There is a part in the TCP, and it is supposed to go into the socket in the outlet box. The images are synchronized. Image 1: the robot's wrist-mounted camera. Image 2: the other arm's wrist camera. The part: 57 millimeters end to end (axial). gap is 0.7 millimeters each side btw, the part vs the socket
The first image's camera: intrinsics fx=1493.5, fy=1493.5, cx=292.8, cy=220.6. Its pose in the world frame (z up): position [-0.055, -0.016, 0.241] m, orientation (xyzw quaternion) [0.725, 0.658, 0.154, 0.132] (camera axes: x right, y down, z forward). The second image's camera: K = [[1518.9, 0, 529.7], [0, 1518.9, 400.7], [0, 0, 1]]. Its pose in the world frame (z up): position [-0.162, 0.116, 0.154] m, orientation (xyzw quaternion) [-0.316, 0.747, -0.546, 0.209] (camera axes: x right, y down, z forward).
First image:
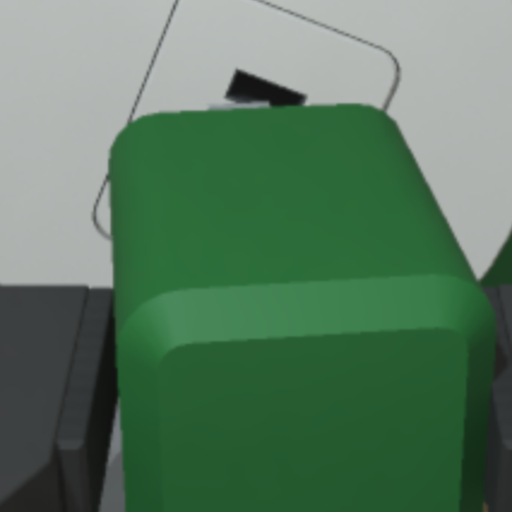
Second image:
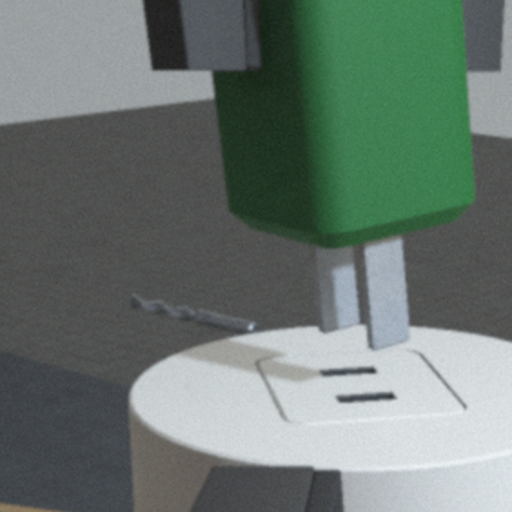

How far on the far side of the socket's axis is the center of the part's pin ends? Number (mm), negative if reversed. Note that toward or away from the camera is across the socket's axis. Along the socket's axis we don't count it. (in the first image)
-0.8

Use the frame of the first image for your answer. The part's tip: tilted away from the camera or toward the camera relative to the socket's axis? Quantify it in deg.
Toward, 2.4 degrees

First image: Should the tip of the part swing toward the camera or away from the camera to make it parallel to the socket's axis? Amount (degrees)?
Away, 2.4 degrees

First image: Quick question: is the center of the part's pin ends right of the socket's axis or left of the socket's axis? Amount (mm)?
Left, 0.6 mm

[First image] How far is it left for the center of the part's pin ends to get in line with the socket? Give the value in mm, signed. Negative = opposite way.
-0.6

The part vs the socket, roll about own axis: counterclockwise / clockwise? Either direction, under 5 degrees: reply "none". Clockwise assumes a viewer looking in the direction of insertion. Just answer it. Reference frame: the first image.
Counterclockwise

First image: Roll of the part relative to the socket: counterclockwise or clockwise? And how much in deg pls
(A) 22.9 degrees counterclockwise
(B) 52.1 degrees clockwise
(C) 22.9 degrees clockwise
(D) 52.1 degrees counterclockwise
A
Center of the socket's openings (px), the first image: [244, 147]
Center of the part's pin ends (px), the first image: [239, 164]
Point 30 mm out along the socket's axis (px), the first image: [250, 259]
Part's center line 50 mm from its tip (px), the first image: [301, 419]
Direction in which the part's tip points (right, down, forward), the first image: [-0.13, -0.43, 0.90]
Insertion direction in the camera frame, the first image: [-0.05, -0.39, 0.92]
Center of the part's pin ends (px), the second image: [363, 337]
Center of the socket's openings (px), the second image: [357, 384]
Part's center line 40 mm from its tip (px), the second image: [337, 57]
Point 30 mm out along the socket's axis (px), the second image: [356, 181]
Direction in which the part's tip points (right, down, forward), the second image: [0.05, 0.94, 0.34]
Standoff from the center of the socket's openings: 7.2 mm
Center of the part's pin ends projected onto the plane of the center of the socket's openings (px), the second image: [363, 384]
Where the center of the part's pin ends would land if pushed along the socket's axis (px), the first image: [238, 140]

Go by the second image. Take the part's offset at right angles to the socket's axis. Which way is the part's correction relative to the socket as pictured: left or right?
Left

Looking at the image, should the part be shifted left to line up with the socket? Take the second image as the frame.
Yes
